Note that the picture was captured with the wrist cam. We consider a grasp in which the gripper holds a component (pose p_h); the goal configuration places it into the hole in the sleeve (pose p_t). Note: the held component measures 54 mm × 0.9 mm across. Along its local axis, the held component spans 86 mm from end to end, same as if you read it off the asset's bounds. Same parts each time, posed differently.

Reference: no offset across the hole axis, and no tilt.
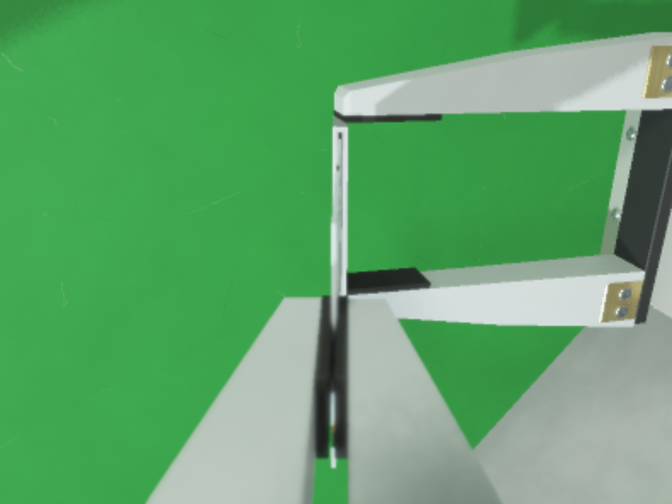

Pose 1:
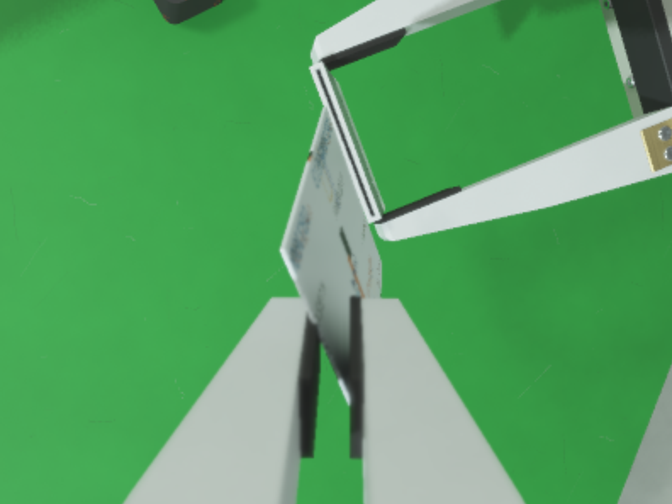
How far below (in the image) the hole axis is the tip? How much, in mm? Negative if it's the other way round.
14.9
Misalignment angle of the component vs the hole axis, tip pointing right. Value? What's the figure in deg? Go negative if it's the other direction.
-1.1
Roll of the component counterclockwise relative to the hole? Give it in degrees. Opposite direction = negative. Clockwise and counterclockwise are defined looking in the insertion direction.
-4.2
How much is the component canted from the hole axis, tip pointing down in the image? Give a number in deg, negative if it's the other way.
-21.3
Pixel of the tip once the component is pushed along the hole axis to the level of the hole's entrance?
[362, 186]
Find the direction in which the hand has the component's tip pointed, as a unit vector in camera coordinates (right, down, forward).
[0.06, -0.56, 0.82]

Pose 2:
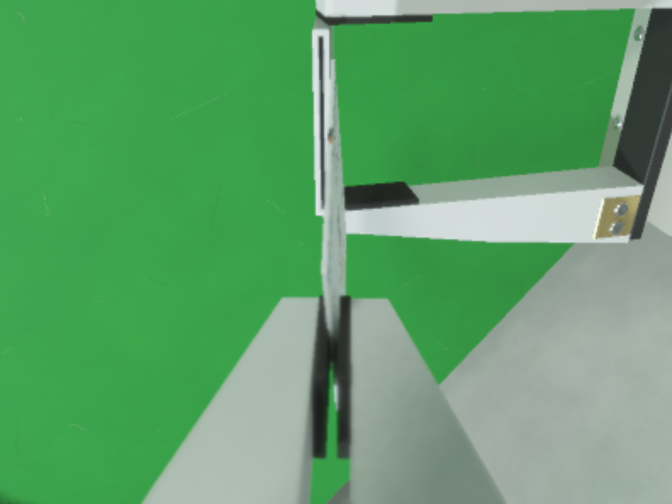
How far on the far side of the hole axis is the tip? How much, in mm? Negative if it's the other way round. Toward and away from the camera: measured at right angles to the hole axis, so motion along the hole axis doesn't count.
0.6
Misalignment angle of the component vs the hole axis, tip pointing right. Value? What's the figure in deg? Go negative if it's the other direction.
-0.9
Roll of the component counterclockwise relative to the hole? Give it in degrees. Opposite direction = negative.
3.6
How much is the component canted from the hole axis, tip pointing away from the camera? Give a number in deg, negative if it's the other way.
-10.8
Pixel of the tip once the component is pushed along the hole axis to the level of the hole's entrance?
[339, 133]
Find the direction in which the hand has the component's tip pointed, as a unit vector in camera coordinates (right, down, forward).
[0.00, -0.70, 0.71]

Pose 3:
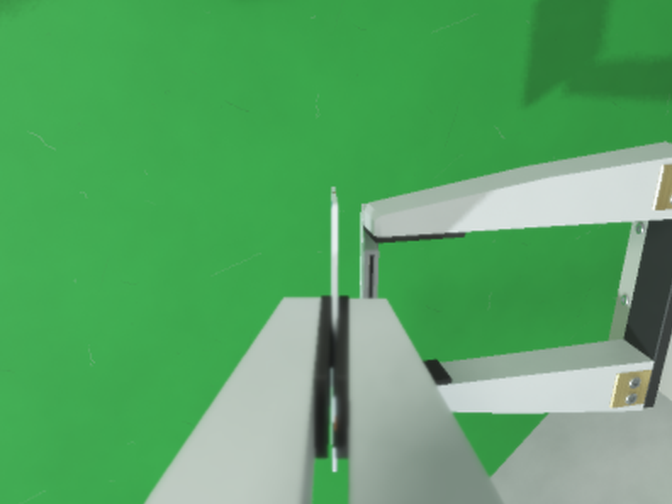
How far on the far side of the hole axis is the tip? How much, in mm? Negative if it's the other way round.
-25.4
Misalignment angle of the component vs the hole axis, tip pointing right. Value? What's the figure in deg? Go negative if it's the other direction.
-1.7
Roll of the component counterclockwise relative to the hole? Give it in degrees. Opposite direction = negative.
0.0
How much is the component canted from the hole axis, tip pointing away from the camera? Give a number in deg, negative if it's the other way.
11.4
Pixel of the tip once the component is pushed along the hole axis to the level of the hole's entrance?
[333, 261]
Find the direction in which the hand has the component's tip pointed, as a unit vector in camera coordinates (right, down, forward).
[-0.03, -0.24, 0.97]

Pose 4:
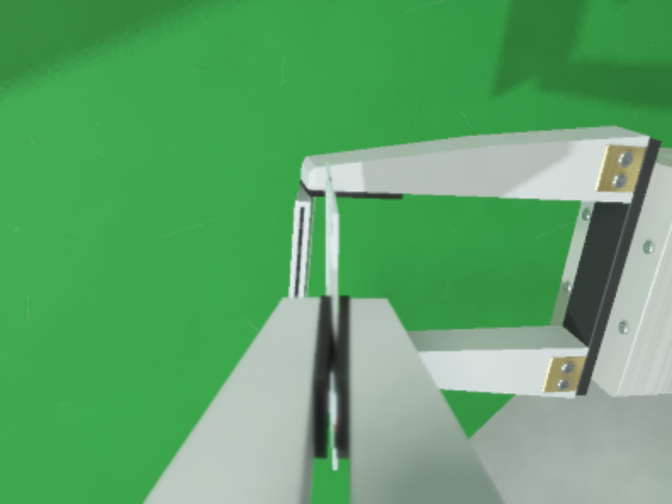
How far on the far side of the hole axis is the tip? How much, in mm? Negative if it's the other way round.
-18.0
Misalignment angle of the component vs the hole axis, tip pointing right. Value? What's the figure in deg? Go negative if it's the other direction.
-1.9
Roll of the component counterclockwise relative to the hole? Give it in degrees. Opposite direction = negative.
5.0
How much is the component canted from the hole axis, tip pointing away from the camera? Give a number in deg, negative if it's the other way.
5.6
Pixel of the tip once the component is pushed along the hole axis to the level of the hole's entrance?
[328, 238]
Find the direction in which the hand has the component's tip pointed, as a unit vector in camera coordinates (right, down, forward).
[-0.05, -0.34, 0.94]

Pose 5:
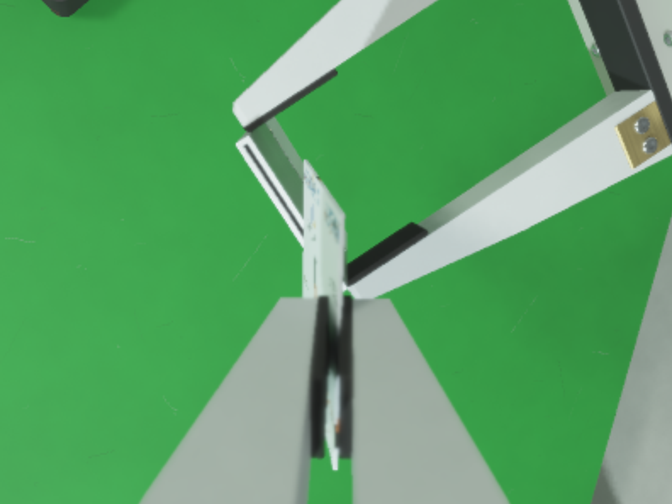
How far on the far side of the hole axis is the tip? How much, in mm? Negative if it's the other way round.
6.7
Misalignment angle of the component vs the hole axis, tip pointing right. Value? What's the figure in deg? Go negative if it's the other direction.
-6.7
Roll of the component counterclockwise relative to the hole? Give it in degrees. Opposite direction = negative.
-32.9
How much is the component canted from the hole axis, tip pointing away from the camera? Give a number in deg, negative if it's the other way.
6.6
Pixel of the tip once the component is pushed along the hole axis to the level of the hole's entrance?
[305, 243]
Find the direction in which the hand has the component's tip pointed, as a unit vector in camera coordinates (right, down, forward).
[-0.14, -0.34, 0.93]

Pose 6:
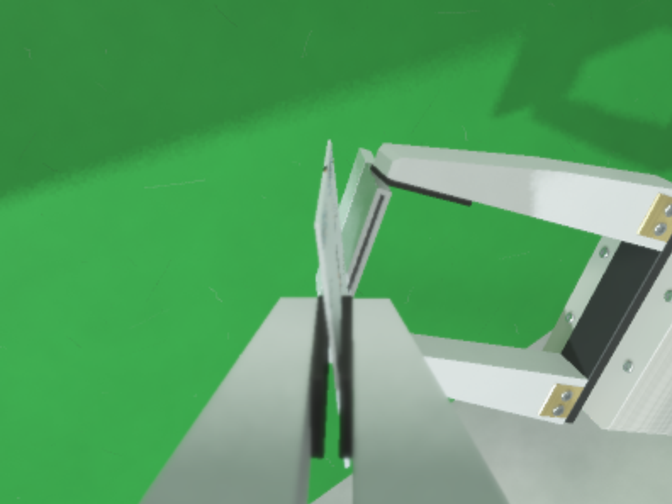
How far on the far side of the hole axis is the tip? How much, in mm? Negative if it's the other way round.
-17.2
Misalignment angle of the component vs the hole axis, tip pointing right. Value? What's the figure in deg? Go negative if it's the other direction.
4.2
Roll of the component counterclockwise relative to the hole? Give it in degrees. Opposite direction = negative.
24.4
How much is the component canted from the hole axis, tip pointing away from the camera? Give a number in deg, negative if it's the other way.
2.4
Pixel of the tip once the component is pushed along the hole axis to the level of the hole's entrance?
[338, 225]
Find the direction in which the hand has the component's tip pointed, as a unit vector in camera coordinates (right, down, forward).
[0.00, -0.42, 0.91]

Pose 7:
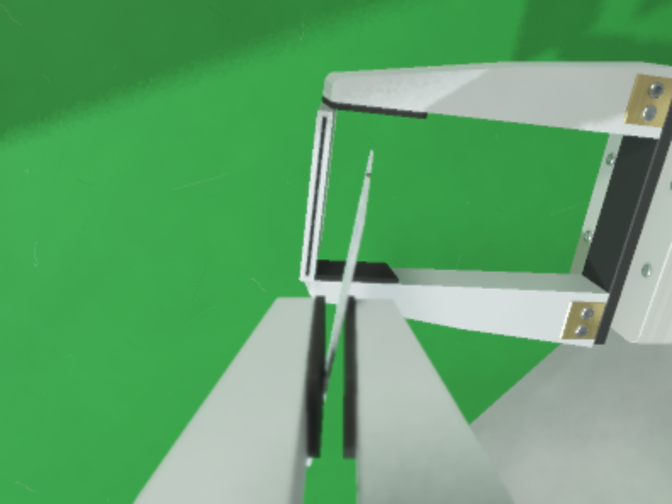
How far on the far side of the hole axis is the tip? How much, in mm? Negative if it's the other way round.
5.3
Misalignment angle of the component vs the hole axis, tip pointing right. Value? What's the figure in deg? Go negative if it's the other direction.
2.3
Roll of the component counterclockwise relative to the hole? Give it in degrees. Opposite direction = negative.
-4.2
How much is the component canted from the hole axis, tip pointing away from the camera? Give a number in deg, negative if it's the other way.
1.1
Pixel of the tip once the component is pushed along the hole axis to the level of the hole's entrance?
[354, 222]
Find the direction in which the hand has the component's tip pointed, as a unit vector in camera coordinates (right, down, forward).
[0.05, -0.39, 0.92]
